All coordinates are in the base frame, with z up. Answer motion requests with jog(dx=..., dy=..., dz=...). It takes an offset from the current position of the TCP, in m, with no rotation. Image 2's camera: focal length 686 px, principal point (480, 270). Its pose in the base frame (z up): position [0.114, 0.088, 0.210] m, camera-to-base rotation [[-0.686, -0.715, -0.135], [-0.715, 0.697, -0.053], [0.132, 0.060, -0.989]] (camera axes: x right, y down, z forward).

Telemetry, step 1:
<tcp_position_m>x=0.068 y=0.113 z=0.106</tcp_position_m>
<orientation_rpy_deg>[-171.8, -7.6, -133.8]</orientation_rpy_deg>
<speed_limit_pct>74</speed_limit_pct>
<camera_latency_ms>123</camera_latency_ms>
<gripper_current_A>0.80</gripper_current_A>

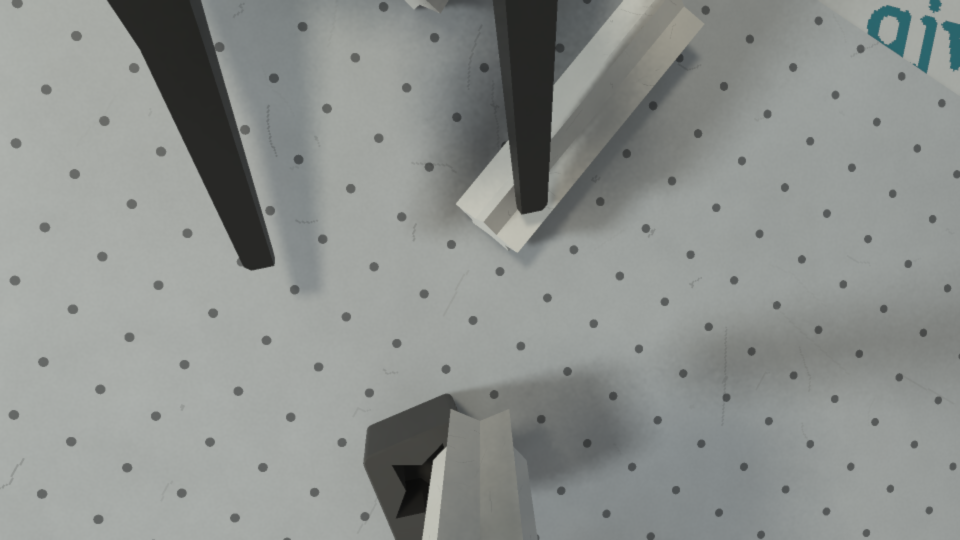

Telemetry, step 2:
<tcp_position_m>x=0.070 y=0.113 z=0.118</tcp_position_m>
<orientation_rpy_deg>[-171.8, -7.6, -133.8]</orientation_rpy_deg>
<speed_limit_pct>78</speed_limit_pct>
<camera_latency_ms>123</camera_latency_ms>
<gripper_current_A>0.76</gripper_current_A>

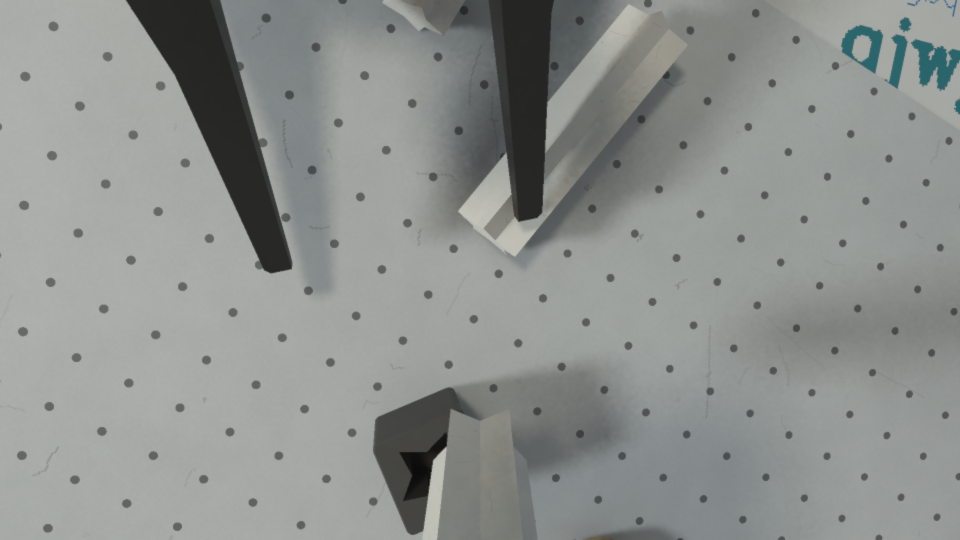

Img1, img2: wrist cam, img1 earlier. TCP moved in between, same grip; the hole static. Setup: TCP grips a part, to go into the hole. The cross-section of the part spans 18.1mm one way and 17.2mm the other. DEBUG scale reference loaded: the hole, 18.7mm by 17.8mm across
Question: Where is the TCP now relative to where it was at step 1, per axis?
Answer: x=0.002 y=0.000 z=0.012
